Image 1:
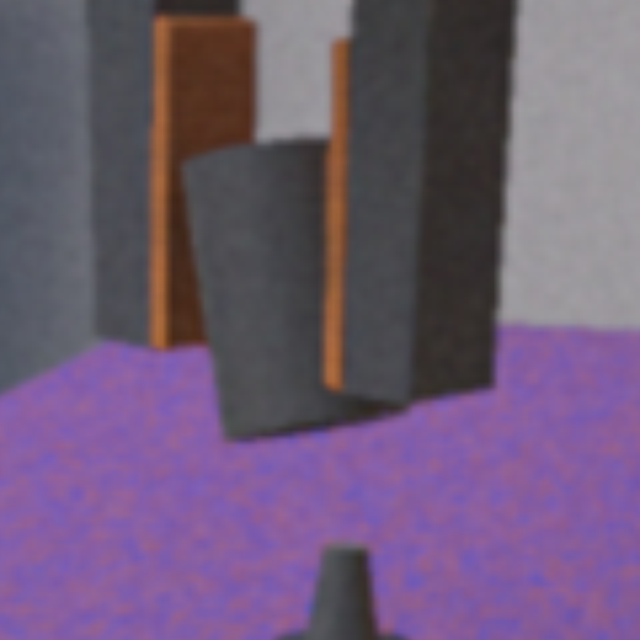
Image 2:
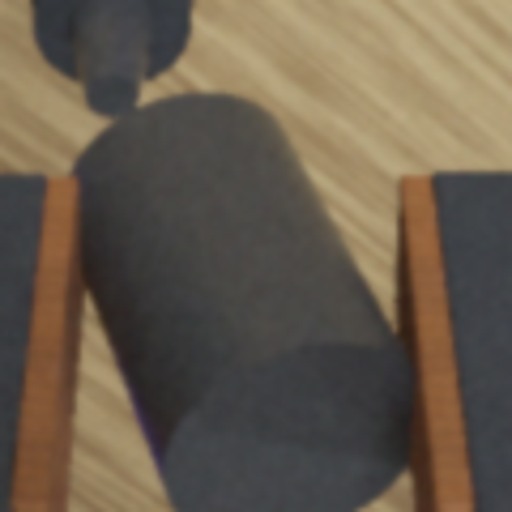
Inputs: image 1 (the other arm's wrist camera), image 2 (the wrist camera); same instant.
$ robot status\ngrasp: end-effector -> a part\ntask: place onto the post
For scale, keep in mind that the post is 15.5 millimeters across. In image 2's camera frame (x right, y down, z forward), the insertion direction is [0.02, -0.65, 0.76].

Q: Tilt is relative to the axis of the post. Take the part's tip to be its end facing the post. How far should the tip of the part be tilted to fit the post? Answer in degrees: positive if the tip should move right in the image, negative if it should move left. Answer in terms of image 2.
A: +15°
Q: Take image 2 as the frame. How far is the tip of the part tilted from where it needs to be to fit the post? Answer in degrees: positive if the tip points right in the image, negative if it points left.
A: -15°
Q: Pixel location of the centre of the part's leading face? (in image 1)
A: [317, 428]
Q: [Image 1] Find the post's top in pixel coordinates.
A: [345, 546]
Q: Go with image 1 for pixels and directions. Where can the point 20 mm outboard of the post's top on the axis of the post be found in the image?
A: [353, 351]
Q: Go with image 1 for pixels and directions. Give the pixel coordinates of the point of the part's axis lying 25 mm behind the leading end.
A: [281, 190]
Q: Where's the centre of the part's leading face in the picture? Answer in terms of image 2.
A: [177, 187]
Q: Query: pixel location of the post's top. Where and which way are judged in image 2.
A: [112, 96]
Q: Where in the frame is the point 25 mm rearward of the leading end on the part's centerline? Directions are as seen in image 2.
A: [279, 408]
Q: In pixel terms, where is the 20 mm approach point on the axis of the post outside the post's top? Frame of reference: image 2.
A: [112, 259]
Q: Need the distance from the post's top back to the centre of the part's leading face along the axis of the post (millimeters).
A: 11.5 mm
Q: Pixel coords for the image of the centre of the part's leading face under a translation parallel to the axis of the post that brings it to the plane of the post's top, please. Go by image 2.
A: [174, 98]
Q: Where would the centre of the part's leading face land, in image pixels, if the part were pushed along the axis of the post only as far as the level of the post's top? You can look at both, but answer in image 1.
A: [313, 538]
